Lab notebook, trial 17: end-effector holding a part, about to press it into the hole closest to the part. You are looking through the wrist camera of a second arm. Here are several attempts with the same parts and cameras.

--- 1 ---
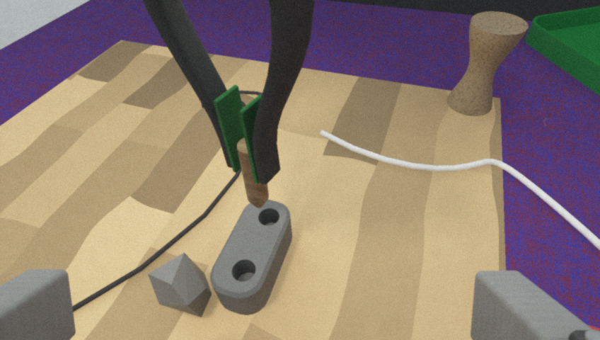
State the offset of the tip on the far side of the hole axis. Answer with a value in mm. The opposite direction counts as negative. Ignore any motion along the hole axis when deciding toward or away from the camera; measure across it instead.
4

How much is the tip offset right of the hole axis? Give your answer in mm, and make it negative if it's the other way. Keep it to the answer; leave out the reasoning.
-4

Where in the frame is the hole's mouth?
(268,216)

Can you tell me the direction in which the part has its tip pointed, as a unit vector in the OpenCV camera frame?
[0.02, 0.69, 0.72]

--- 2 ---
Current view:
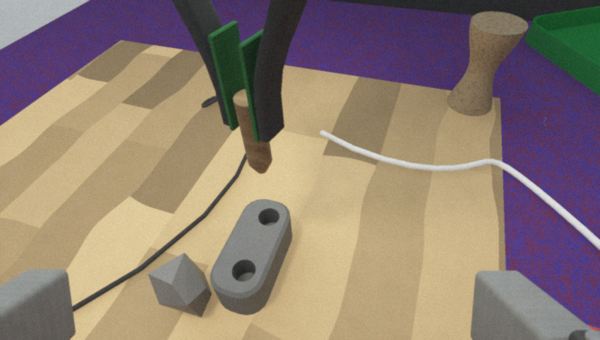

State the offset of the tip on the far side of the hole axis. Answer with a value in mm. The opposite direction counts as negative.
2

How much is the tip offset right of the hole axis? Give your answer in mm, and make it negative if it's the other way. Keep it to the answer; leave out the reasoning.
1

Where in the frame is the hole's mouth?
(268,216)

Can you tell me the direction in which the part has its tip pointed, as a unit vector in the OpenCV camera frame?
[0.05, 0.66, 0.75]

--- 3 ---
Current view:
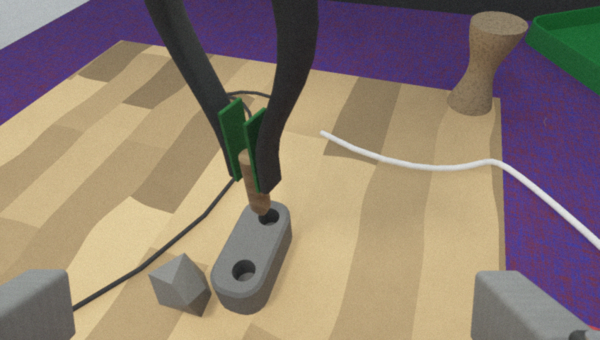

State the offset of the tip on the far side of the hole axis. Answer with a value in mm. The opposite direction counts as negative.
2

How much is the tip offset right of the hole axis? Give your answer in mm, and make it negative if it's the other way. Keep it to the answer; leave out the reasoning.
-3

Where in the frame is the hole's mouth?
(268,216)

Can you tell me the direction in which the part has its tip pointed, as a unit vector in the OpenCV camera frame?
[0.04, 0.68, 0.73]

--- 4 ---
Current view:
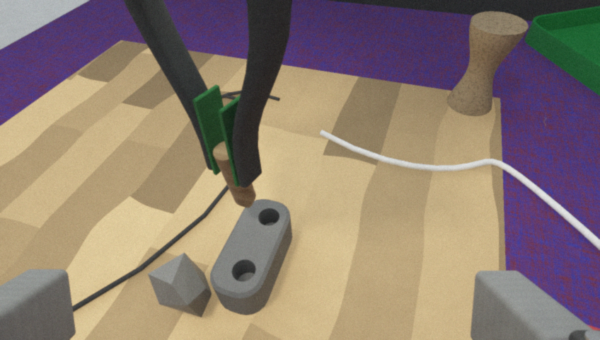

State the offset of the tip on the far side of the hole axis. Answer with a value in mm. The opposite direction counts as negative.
4

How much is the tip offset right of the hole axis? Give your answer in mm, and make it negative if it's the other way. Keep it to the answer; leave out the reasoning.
-9

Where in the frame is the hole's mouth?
(268,216)

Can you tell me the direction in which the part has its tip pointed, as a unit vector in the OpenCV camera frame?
[0.12, 0.62, 0.78]
